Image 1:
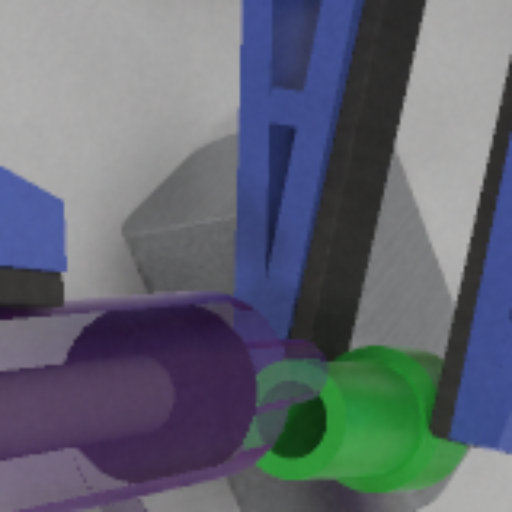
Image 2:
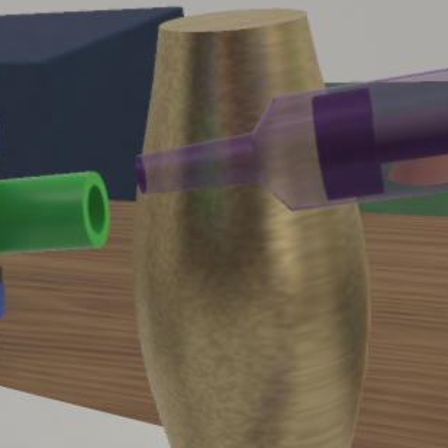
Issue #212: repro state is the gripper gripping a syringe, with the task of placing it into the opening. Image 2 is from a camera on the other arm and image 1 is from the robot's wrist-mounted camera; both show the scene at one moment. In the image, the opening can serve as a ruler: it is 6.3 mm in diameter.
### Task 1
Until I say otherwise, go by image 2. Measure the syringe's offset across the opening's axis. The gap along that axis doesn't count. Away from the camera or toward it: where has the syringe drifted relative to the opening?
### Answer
Toward it

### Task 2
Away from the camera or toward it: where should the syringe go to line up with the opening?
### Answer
Away from it

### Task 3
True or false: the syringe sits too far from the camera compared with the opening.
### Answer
False

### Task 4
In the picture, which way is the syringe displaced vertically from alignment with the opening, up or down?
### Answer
Up

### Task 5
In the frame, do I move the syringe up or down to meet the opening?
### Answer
down

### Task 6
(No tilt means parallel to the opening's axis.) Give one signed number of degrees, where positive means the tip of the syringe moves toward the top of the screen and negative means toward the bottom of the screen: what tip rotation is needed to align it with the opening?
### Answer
3

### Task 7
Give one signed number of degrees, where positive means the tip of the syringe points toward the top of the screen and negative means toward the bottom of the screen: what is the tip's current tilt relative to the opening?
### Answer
-3

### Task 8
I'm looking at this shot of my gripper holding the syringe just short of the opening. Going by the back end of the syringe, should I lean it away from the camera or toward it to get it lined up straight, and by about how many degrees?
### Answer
Toward the camera, 4°
